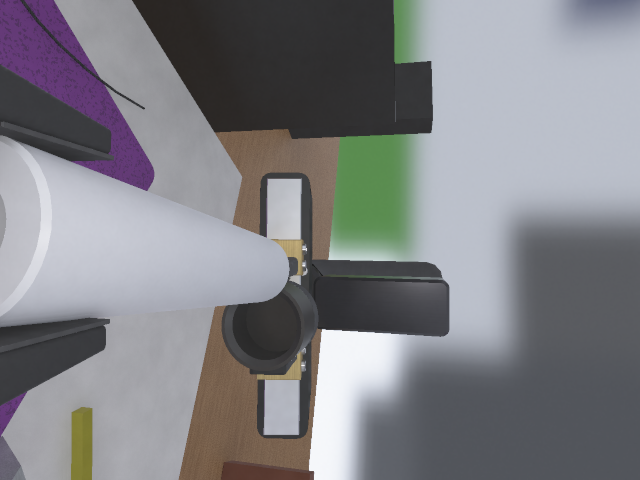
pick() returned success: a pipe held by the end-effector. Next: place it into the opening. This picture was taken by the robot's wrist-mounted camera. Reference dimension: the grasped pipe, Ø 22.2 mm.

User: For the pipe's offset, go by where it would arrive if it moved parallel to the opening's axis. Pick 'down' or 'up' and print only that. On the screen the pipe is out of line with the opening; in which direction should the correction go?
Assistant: down
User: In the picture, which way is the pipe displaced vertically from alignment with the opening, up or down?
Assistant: Up
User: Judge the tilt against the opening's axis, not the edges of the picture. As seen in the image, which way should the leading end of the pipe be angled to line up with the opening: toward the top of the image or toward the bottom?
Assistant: top
